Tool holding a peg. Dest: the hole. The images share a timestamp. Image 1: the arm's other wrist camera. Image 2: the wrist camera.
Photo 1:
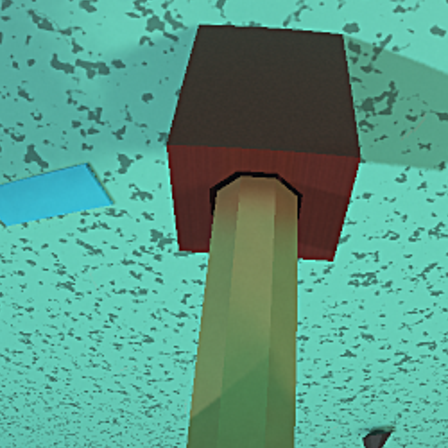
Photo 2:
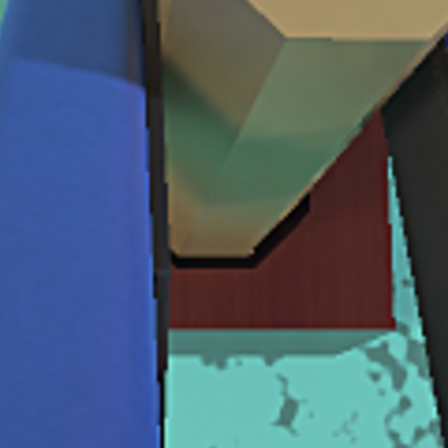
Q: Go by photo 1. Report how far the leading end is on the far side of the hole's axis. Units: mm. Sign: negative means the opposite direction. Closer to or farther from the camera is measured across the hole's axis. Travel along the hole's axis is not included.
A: 0.0
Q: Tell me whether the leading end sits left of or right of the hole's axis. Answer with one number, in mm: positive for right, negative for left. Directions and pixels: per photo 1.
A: 0.3
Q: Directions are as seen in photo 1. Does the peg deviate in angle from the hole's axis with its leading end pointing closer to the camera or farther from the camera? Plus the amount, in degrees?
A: 0 deg
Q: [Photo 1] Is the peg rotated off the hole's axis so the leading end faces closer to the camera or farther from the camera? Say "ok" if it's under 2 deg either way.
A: ok
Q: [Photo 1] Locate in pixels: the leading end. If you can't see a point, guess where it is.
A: x=256, y=205
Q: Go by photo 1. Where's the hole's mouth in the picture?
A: x=255, y=204
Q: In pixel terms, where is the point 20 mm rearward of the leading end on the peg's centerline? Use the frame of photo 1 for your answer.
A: x=250, y=296
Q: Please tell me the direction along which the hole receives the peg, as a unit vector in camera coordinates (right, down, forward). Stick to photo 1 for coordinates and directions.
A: [0.05, -0.85, 0.52]
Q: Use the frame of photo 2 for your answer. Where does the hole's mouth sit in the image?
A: x=214, y=171
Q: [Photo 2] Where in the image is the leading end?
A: x=211, y=171
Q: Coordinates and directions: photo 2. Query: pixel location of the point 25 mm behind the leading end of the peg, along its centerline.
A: x=233, y=124
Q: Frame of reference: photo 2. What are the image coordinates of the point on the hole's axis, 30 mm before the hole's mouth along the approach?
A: x=241, y=113
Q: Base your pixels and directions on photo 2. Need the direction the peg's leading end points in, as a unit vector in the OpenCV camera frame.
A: [-0.01, 0.29, 0.96]
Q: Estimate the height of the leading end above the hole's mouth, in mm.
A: 0.2
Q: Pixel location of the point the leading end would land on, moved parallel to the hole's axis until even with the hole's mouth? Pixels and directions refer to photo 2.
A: x=211, y=171
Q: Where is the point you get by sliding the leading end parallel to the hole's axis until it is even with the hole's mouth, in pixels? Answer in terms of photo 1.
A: x=256, y=204
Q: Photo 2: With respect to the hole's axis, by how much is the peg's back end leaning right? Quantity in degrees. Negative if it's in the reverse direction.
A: 0
